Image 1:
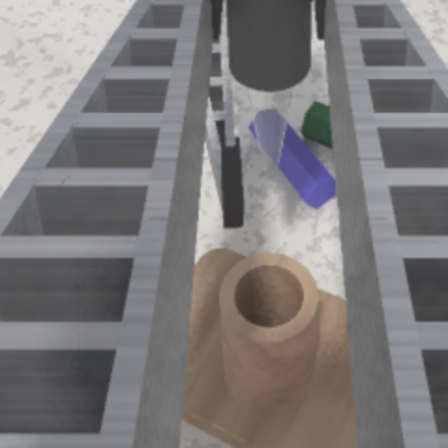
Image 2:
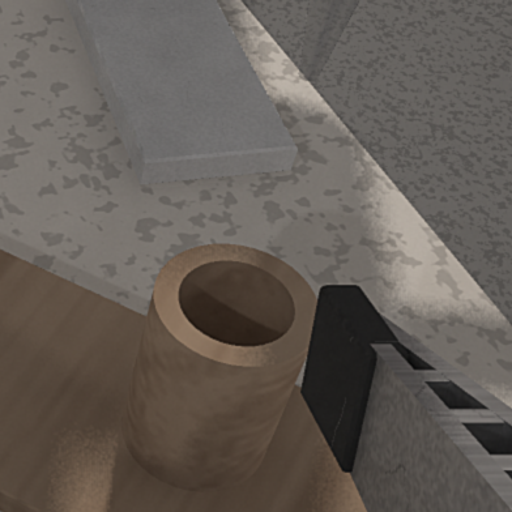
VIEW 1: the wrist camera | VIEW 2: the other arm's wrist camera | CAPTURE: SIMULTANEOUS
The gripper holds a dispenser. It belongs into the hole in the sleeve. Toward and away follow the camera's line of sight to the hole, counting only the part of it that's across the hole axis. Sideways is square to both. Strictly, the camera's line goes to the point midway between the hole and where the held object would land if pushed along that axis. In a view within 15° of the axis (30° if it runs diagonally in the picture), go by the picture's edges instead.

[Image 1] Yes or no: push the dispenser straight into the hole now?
Yes. It's lined up and straight, so guide it straight in.
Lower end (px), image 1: [271, 173]
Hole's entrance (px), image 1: [268, 295]
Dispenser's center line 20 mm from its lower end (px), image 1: [270, 108]
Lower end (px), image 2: [308, 75]
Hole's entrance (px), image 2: [236, 302]
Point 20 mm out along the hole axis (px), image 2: [268, 205]
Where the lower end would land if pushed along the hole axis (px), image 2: [230, 308]
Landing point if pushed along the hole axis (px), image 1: [272, 289]
